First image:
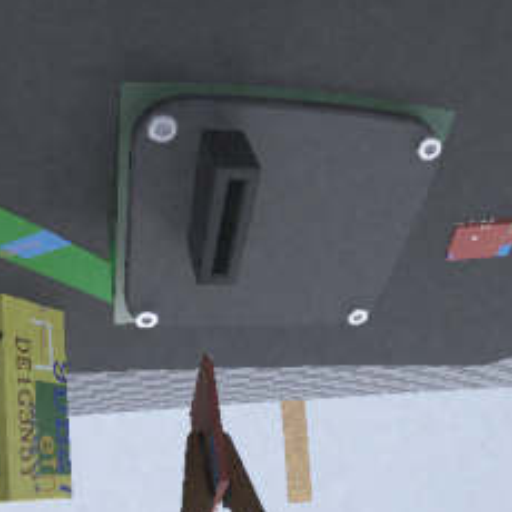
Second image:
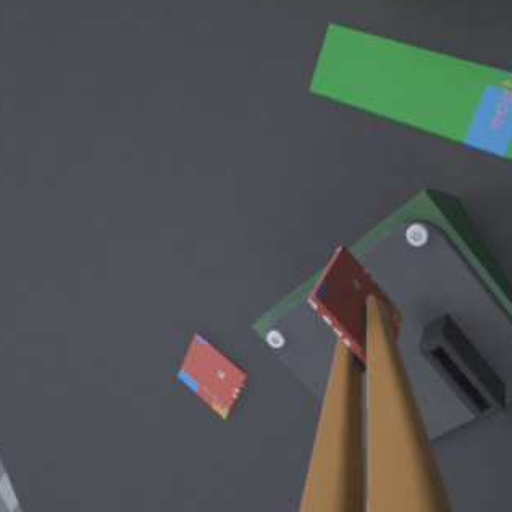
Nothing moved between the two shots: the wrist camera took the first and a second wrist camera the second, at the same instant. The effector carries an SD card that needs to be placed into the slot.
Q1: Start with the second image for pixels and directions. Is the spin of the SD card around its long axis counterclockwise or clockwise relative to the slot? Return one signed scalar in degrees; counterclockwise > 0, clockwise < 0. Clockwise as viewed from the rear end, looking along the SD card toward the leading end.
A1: 0
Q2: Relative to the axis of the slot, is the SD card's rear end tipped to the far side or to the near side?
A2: Near side
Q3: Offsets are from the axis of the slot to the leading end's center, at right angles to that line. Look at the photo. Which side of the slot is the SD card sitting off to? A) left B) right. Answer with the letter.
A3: A
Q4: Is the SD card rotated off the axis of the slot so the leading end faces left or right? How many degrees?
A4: 2 deg left
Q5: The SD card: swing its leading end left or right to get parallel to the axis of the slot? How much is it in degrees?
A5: 2 deg right
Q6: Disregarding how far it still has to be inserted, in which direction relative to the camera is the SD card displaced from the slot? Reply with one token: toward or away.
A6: toward
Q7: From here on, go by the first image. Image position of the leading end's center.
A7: (199, 385)
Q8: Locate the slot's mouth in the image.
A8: (227, 231)
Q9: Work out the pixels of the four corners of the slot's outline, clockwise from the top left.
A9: (229, 180), (245, 181), (225, 276), (211, 276)
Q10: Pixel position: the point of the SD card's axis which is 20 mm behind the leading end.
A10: (208, 458)
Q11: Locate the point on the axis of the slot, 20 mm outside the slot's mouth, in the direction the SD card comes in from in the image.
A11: (250, 304)
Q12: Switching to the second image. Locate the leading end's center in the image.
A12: (371, 282)
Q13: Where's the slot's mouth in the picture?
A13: (462, 381)
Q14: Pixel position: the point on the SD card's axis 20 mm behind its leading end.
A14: (357, 315)
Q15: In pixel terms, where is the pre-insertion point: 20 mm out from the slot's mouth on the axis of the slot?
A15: (457, 423)
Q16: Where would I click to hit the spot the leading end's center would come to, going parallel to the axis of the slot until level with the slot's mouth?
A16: (376, 270)
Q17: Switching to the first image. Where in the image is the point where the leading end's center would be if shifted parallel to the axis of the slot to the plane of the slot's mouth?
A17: (194, 359)
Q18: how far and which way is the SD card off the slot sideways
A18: 13.8 mm left
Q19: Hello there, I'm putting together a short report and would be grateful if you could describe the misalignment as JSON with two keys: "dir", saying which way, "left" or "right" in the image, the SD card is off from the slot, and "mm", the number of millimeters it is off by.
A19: {"dir": "left", "mm": 13.8}
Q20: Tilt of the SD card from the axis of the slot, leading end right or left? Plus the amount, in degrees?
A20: 3 deg right
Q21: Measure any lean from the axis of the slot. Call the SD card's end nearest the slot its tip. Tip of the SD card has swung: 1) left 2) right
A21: 2
